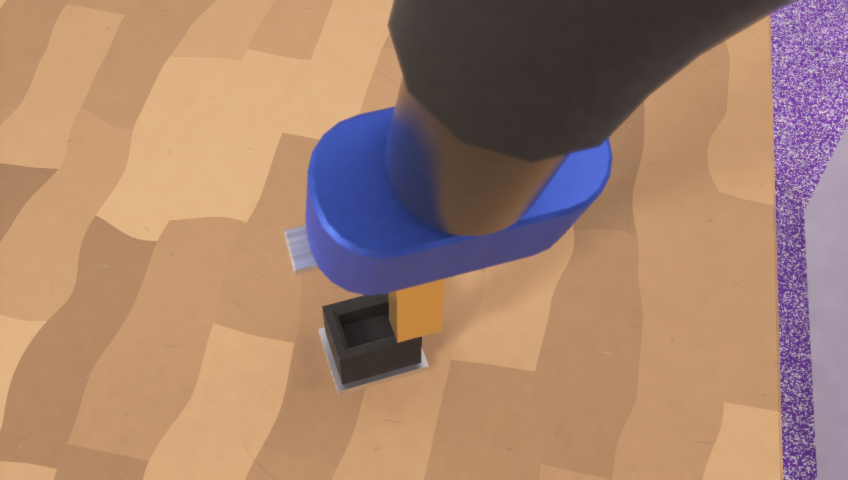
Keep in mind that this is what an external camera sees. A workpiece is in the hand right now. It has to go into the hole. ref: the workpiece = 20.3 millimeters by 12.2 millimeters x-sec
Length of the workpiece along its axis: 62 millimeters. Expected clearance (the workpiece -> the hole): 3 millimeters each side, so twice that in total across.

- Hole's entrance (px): x=371, y=321
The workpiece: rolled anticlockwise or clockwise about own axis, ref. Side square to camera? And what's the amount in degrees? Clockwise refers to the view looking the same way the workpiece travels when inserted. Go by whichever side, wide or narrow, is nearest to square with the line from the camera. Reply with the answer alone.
Anticlockwise, 18 degrees
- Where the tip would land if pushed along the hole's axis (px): x=415, y=335
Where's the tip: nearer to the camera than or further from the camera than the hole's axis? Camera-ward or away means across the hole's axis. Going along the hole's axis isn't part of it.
Nearer
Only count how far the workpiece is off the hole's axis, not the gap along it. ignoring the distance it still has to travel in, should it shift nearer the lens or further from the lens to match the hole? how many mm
further from the lens, 8.0 mm
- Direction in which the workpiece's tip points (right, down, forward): [-0.01, 0.61, 0.79]
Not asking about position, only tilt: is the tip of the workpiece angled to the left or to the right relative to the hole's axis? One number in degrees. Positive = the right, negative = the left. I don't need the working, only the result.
0
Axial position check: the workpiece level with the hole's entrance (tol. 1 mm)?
No
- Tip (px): x=415, y=325
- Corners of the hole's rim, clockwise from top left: x=337, y=312, x=393, y=297, x=405, y=330, x=348, y=345
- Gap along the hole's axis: 0.84 cm
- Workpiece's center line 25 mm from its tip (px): x=415, y=292
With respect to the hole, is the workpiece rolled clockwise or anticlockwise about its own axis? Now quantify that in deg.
Clockwise, 1 degree
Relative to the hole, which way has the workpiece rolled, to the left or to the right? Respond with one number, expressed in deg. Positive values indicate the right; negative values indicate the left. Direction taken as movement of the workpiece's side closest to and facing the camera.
-1
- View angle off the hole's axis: 33 degrees
